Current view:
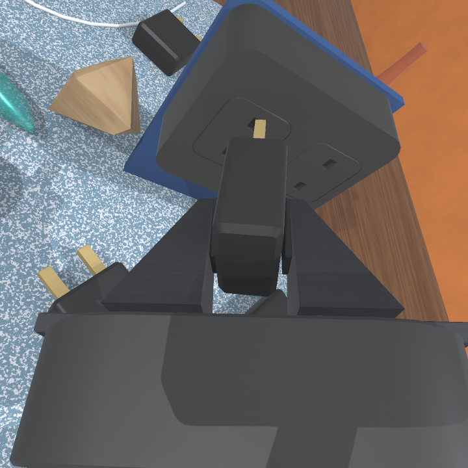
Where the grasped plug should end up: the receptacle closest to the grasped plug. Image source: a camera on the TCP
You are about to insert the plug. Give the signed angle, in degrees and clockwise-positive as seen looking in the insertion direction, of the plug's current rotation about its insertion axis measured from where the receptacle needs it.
-35.0°
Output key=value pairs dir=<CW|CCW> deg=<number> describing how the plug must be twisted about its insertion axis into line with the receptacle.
dir=CW deg=35.0
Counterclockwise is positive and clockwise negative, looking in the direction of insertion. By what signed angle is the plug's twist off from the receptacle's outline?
+35.0°
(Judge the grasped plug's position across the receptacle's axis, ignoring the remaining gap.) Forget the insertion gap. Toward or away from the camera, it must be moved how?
Away from the camera
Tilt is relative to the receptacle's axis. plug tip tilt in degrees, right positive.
4.3
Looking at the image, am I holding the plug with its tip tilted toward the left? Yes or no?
No
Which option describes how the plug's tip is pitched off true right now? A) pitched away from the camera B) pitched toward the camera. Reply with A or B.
A
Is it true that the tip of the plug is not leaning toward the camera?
Yes
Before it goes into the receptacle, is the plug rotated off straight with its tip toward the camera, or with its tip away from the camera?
It's rotated with its tip away from the camera.
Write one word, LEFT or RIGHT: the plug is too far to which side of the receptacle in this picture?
RIGHT
